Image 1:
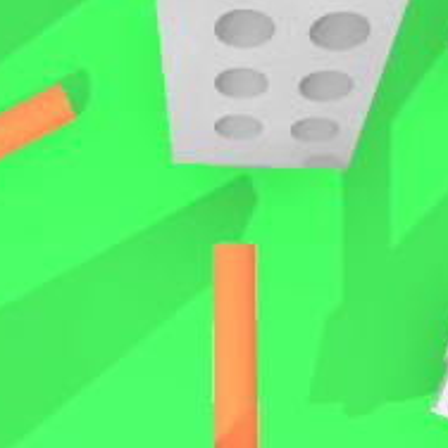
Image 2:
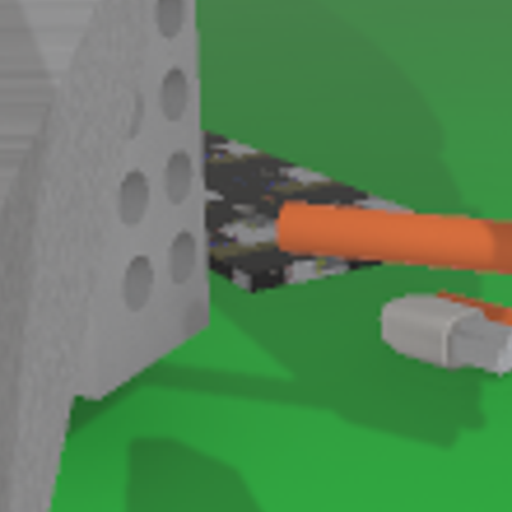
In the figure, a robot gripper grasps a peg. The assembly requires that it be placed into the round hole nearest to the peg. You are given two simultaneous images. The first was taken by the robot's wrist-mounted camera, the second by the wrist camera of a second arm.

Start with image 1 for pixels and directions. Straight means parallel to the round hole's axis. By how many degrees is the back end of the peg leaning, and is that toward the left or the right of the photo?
4°, toward the right.

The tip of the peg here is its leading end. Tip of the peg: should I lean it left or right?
Right.
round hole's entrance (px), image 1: (241, 83)
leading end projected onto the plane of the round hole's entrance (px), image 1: (243, 91)
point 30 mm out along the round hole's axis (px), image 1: (232, 218)
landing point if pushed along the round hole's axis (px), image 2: (135, 210)
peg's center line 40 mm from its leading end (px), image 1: (236, 424)
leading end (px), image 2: (286, 226)
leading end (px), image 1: (233, 249)
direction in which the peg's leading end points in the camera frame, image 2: [-0.92, -0.04, 0.38]

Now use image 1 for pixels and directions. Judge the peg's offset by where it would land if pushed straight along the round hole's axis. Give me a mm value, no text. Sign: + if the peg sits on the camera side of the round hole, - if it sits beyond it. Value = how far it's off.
-2.8

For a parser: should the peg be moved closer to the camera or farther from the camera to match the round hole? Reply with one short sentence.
It should be moved closer to the camera.
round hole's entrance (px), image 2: (133, 198)
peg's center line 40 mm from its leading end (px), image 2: (479, 245)
